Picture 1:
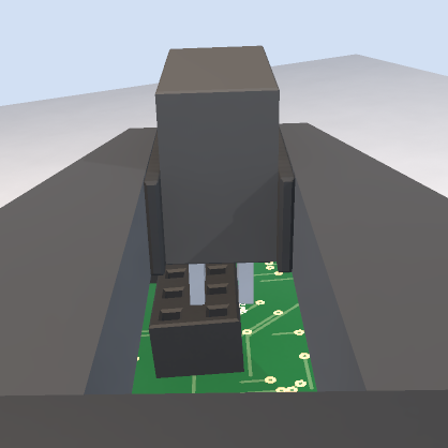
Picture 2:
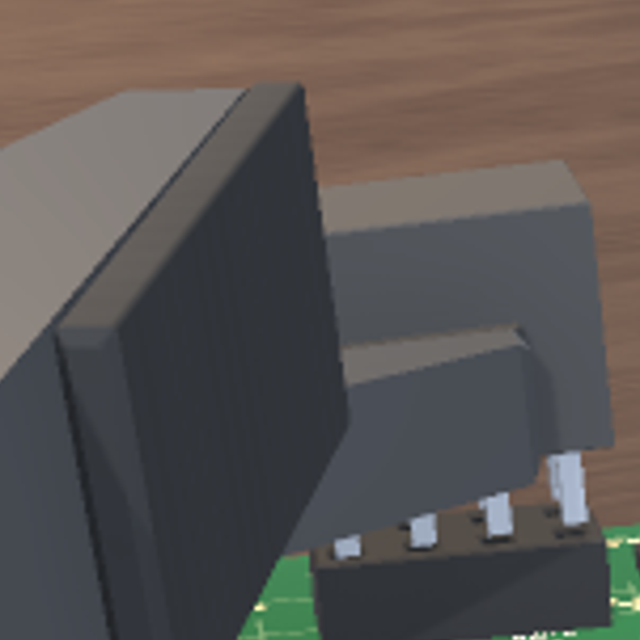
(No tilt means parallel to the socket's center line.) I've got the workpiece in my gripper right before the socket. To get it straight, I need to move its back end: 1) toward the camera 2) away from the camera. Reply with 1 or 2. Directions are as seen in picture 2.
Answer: 2
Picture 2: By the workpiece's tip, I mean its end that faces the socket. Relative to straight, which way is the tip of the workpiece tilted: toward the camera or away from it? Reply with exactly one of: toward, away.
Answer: away
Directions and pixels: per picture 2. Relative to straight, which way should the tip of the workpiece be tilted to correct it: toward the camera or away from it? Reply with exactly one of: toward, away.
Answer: toward
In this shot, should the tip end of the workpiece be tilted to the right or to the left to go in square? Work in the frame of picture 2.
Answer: It should be tilted to the left.
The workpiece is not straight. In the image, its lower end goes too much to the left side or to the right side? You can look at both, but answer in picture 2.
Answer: right
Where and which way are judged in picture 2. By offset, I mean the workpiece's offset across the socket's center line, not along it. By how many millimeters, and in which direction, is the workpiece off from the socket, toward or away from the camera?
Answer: 4.8 mm toward the camera
